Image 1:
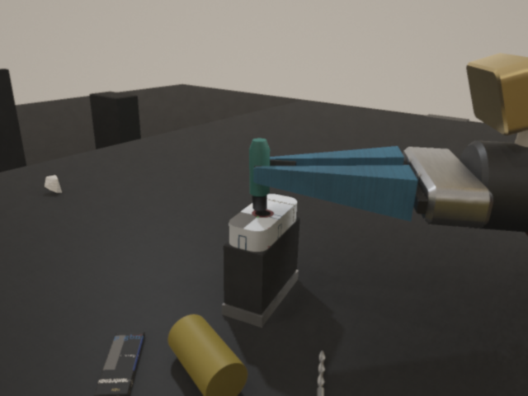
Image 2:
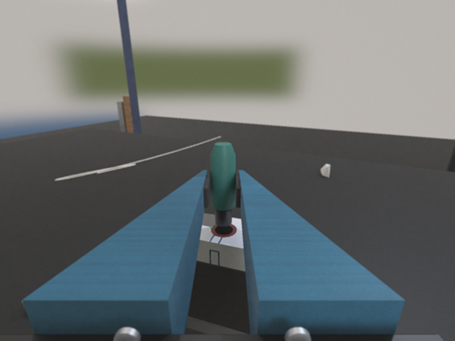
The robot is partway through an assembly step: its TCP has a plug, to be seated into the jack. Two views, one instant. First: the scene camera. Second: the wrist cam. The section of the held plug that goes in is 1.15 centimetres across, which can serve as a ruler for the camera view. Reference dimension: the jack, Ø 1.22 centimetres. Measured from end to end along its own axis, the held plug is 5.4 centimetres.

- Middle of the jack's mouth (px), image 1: (262, 213)
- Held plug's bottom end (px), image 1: (259, 209)
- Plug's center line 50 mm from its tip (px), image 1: (259, 145)
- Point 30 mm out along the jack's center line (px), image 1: (263, 175)
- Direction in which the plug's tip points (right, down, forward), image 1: [0.00, 0.93, 0.36]
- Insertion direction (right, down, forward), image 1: [-0.03, 0.93, 0.37]
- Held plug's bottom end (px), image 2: (223, 224)
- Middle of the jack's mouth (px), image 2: (223, 229)
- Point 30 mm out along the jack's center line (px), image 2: (223, 188)
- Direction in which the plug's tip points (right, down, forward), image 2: [0.00, 0.95, 0.31]
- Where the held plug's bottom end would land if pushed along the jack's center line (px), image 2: (223, 227)
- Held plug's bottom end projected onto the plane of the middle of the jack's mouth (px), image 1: (259, 213)

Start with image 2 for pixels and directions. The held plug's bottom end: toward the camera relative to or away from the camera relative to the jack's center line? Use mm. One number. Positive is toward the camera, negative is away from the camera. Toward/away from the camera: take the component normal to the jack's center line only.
-2

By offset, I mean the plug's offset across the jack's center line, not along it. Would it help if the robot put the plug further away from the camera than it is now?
No

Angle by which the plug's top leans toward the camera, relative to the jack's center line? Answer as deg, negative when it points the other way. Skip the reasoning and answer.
-2

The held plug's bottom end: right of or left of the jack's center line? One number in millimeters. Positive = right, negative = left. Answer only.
0

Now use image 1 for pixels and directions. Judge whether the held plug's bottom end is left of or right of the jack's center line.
Left
